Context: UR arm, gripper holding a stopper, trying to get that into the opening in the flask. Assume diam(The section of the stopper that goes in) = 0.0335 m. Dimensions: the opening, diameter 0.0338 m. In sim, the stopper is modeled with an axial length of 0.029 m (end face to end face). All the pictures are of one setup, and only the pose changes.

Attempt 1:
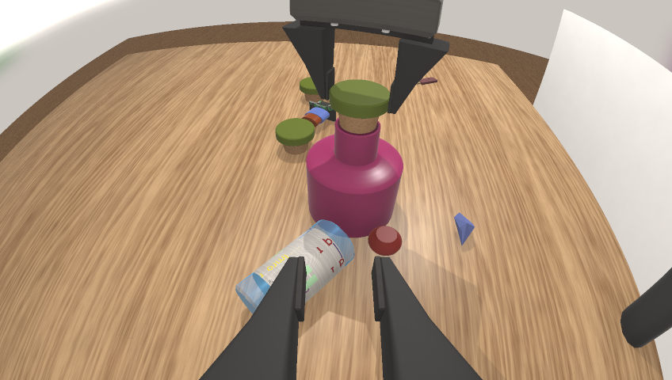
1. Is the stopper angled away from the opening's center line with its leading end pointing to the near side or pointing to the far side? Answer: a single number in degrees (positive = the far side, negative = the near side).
0
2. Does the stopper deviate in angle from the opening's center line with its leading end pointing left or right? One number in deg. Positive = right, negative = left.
0
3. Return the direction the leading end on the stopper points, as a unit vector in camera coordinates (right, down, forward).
[-0.02, 0.72, 0.70]

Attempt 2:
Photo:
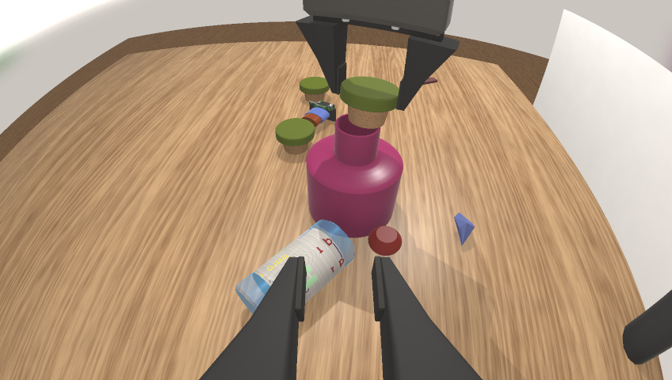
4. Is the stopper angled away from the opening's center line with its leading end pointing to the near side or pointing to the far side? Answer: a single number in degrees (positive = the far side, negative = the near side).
-3
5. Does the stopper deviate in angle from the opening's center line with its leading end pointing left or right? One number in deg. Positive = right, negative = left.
-3
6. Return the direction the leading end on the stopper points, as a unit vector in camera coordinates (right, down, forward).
[-0.07, 0.75, 0.66]

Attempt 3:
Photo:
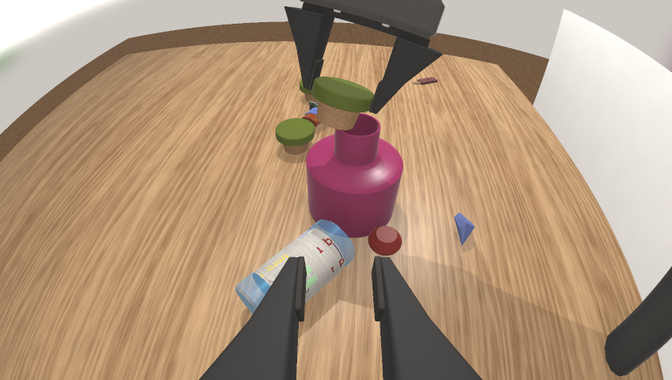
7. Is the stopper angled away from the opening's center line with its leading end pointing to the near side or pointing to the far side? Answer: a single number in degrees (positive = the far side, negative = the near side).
-10
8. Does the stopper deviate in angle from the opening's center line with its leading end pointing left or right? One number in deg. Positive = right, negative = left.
-13
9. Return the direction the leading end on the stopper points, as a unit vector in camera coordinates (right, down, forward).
[-0.26, 0.79, 0.55]

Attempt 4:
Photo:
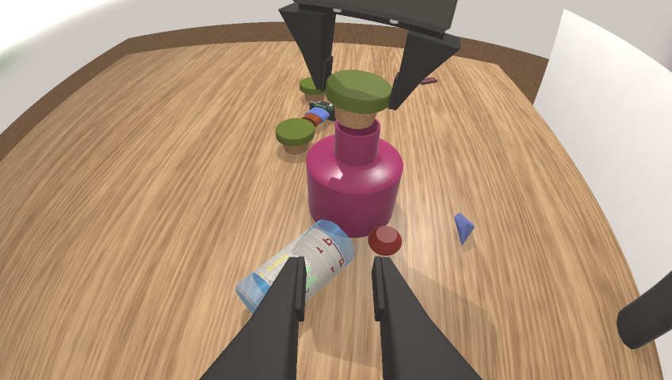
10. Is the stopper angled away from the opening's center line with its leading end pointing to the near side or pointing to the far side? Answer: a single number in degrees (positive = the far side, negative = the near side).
3
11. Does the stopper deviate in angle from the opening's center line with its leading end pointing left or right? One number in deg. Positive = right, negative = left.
-4
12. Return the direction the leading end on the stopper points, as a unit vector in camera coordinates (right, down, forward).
[-0.09, 0.67, 0.74]

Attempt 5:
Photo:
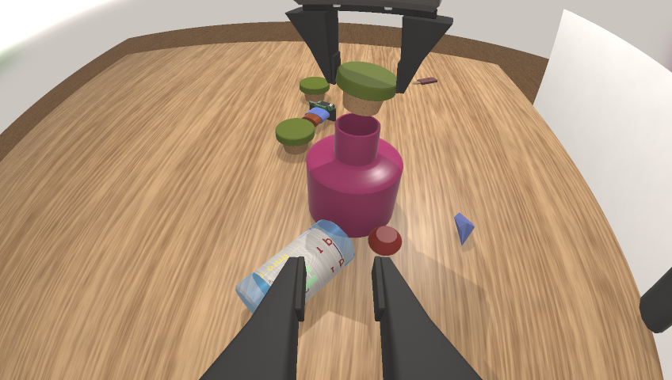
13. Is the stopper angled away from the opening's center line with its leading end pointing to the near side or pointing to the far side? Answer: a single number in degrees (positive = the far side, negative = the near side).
1
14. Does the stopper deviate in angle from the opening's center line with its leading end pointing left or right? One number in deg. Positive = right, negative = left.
-8
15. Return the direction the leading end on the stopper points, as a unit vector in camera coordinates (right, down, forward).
[-0.15, 0.68, 0.72]

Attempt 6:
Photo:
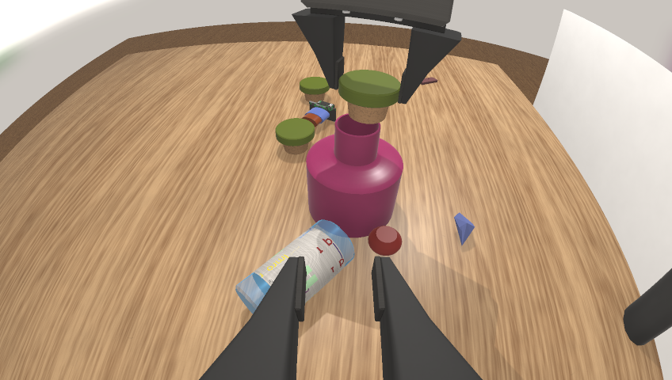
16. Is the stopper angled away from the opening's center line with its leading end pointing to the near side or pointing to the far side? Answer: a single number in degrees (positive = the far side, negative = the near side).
0
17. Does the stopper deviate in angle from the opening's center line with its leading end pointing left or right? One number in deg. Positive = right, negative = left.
0
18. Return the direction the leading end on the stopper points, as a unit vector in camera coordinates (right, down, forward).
[-0.03, 0.71, 0.70]

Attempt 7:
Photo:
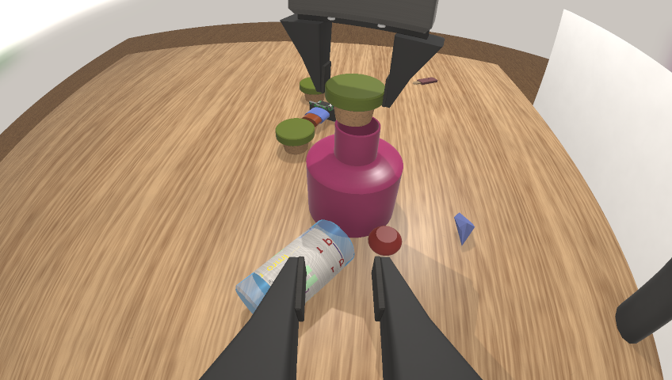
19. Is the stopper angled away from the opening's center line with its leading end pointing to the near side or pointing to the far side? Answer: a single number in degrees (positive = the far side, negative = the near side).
1
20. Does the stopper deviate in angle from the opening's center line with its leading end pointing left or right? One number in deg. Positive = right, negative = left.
0
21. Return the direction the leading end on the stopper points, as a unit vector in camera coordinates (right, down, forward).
[-0.03, 0.71, 0.71]

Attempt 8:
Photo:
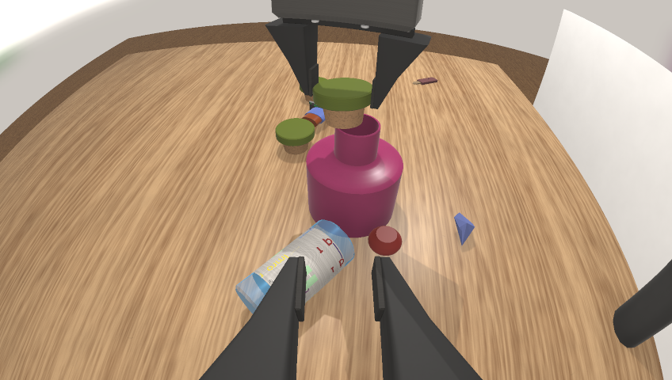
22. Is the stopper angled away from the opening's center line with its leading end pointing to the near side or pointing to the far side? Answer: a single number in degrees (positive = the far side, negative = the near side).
-5
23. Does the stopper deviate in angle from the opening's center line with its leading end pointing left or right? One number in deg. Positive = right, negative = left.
4
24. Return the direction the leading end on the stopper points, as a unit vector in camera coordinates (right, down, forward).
[0.04, 0.78, 0.63]
